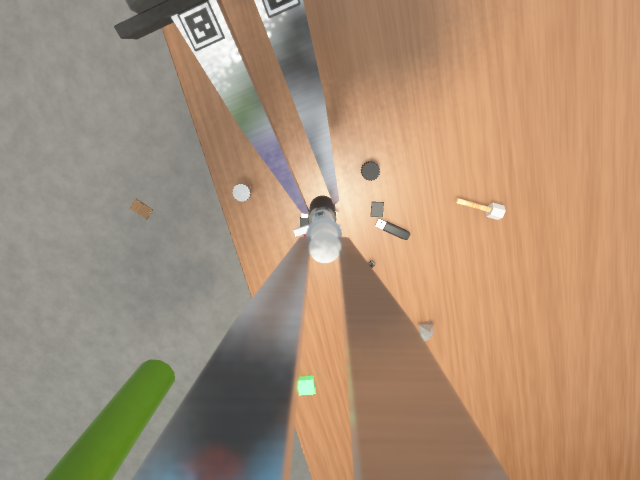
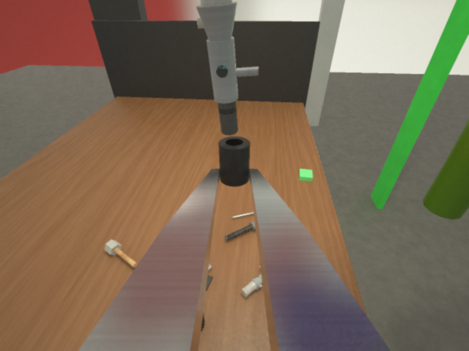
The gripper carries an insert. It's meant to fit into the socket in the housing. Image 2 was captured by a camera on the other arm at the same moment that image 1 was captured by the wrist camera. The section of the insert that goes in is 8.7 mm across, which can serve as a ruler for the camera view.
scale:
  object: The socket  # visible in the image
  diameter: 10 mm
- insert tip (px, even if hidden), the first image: [322, 214]
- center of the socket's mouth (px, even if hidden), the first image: [322, 219]
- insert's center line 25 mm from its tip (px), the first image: [322, 222]
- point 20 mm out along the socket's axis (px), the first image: [321, 231]
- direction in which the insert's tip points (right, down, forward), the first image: [-0.01, -0.25, 0.97]
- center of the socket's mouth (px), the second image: [234, 142]
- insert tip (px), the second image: [229, 131]
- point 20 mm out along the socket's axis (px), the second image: [234, 105]
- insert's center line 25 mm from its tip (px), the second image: [224, 82]
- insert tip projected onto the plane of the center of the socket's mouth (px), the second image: [230, 146]
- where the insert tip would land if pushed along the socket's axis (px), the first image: [322, 209]
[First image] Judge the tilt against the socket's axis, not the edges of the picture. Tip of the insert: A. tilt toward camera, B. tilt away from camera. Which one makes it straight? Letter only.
A
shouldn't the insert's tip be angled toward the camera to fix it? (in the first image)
yes
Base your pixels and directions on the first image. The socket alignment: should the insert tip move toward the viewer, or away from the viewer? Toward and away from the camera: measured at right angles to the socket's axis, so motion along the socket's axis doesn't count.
away
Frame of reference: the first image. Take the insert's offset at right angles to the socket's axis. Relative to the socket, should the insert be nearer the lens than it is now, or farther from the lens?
Farther
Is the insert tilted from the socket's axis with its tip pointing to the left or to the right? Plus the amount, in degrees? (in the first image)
1.1° left
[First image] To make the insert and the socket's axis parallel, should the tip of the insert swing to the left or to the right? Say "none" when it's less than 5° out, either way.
none
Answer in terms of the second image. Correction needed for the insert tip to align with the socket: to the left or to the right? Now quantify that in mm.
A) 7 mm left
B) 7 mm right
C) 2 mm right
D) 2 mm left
C
